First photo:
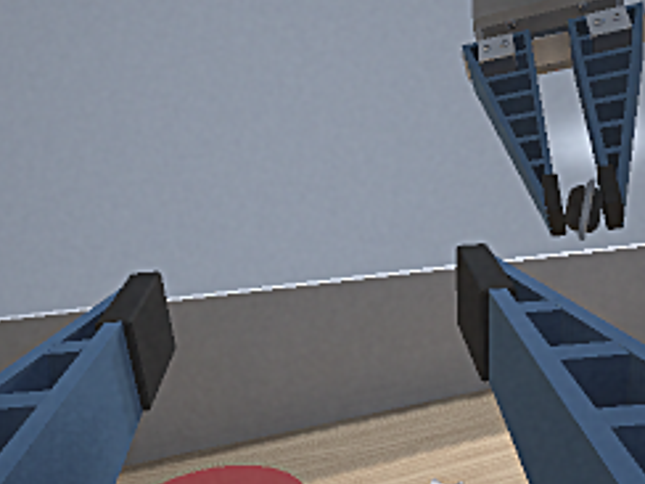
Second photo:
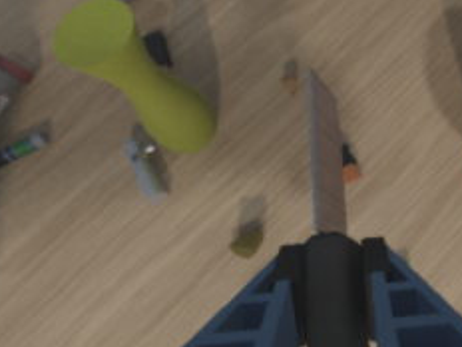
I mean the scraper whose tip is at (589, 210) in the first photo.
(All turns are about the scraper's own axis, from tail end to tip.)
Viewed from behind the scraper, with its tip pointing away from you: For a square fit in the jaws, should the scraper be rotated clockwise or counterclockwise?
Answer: Clockwise
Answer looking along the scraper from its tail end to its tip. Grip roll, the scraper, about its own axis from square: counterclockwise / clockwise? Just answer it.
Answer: Counterclockwise
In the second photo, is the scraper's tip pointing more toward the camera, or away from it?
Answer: Away
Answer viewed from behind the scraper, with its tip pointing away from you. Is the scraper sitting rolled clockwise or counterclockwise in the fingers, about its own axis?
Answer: Counterclockwise
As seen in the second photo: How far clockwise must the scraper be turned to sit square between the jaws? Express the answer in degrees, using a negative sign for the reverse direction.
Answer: 19
